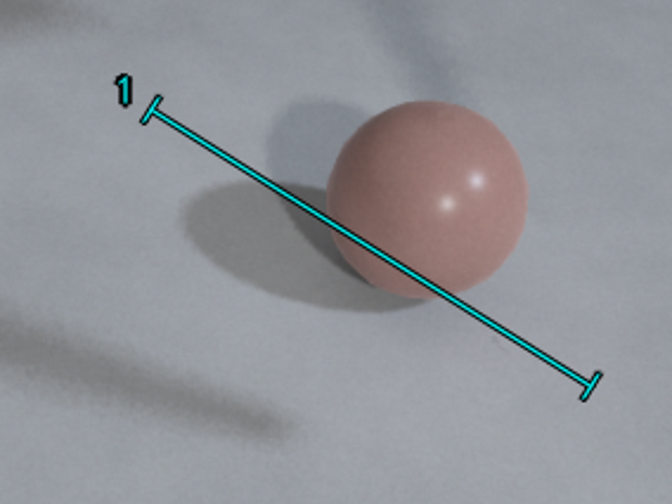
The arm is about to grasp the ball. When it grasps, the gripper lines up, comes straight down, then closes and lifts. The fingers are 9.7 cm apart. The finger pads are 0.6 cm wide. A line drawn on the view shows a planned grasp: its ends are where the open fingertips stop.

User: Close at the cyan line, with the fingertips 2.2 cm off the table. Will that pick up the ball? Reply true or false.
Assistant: false
